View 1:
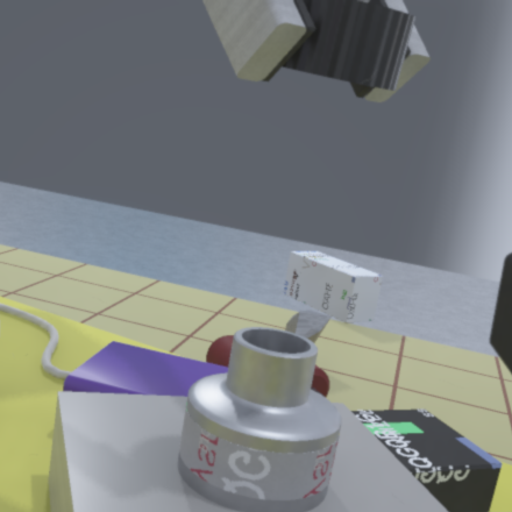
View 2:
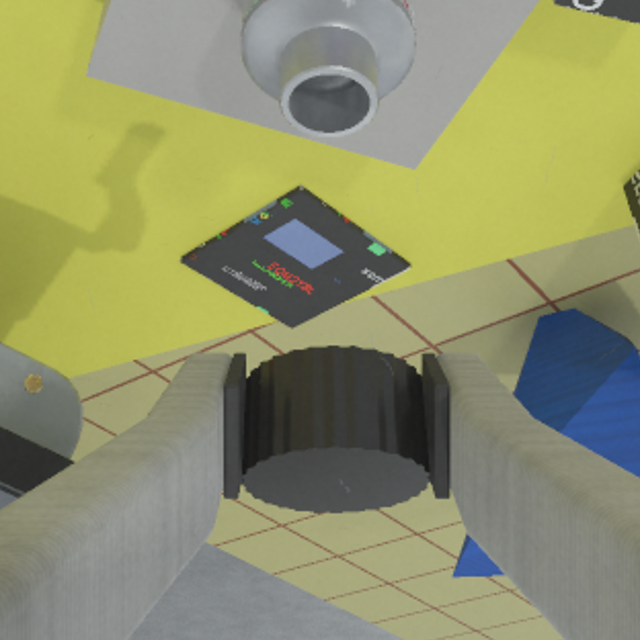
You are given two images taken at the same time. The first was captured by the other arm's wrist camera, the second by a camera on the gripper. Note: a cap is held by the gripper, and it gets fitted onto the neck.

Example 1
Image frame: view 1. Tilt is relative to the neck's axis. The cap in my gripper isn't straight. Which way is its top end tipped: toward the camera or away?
Toward the camera.
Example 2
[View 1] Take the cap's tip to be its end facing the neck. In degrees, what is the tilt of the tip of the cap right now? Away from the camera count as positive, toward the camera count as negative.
+3°
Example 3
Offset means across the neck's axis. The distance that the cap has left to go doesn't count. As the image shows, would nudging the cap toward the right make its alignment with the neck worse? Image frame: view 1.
Yes
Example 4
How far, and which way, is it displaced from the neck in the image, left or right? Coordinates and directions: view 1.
1.5 mm right
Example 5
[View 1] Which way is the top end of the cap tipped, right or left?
It's tipped right.
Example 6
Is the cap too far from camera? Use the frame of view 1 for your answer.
No
